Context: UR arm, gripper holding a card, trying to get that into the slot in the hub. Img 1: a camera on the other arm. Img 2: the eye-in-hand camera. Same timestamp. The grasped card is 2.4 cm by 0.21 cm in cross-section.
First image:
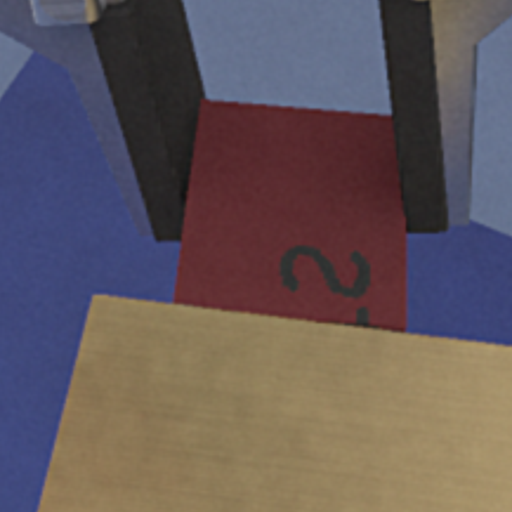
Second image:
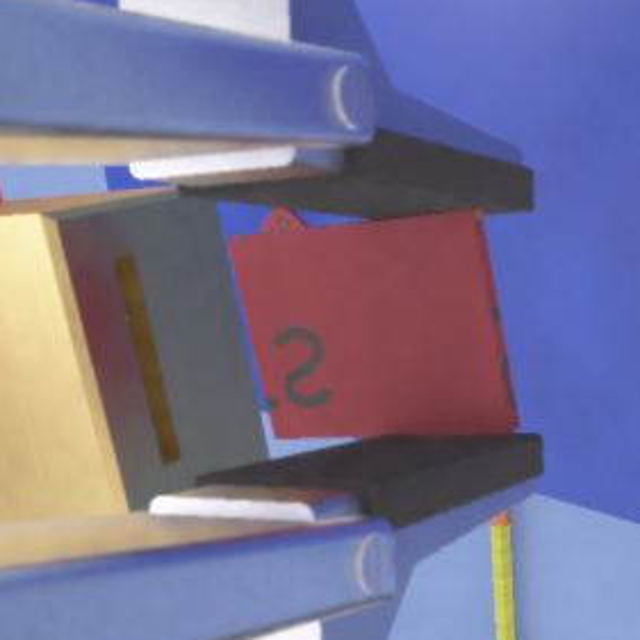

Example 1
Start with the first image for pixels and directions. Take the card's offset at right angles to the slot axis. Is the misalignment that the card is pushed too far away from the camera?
Yes
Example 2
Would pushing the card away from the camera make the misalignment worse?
Yes
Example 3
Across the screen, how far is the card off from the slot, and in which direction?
1 mm to the left
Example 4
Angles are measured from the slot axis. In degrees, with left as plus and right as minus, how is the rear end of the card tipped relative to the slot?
+3°
